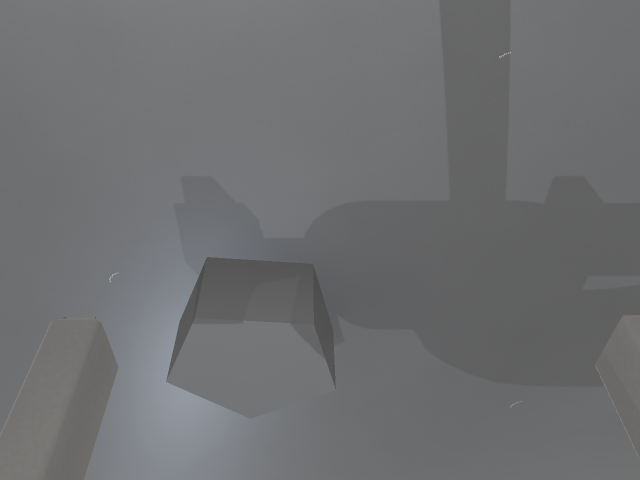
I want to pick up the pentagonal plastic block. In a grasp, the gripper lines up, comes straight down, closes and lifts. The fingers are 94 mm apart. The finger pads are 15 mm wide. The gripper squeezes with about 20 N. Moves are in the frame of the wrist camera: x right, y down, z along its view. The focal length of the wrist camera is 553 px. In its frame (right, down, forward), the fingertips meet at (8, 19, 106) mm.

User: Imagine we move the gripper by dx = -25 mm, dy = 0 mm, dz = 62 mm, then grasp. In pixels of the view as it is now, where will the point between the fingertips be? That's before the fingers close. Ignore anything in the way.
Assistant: (264, 301)

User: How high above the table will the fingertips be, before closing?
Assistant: 17 mm

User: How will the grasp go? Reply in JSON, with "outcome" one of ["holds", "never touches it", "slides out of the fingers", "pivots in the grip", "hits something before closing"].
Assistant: {"outcome": "holds"}
